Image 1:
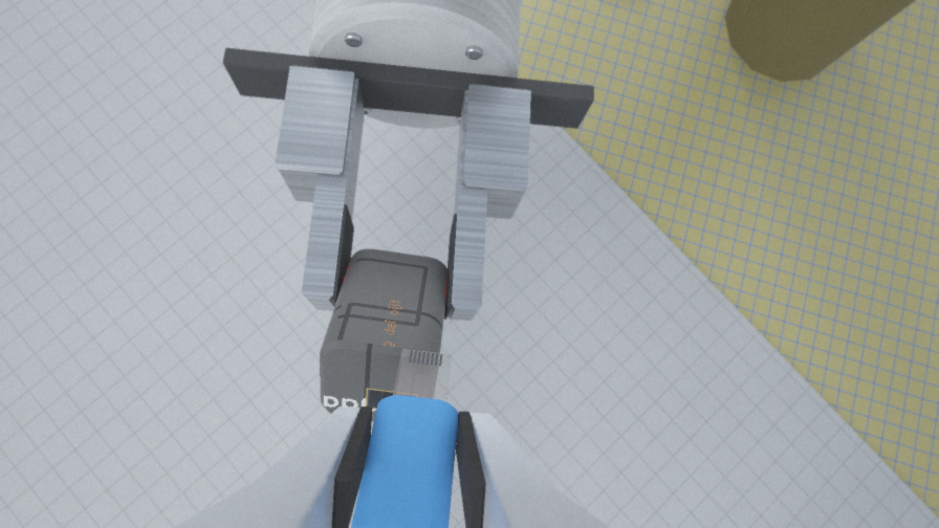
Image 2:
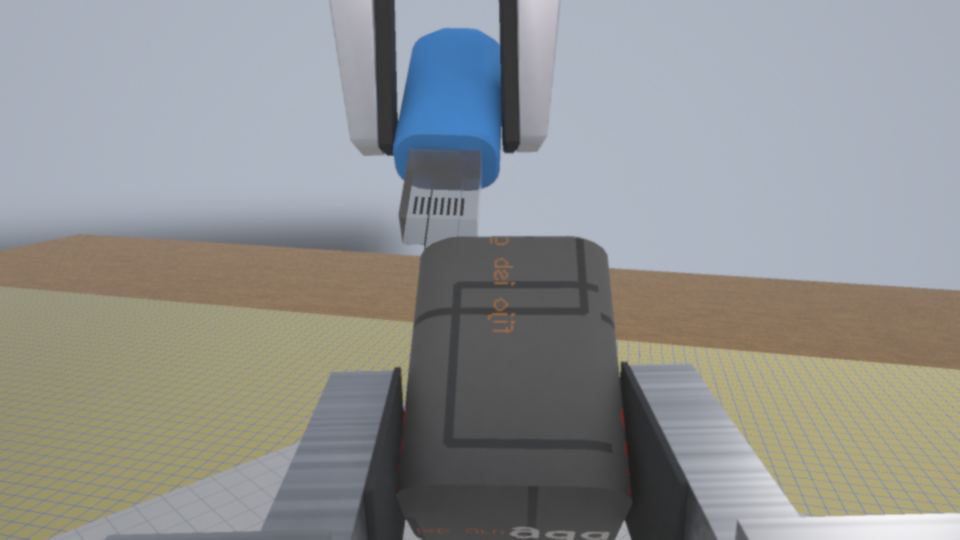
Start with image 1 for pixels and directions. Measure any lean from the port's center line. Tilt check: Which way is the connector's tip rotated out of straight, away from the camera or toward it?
The tip is rotated 3° toward the camera.
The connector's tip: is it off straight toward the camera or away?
Toward, by 3°.
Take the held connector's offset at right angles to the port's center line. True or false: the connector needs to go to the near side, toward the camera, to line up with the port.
False
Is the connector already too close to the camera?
Yes
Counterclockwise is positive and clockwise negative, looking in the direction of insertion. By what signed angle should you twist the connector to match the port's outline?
-3°
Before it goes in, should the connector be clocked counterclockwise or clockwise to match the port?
clockwise
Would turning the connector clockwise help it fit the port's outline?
Yes.
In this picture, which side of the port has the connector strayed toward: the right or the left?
It has strayed toward the right.
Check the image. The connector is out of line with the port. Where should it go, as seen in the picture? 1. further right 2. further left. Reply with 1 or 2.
2
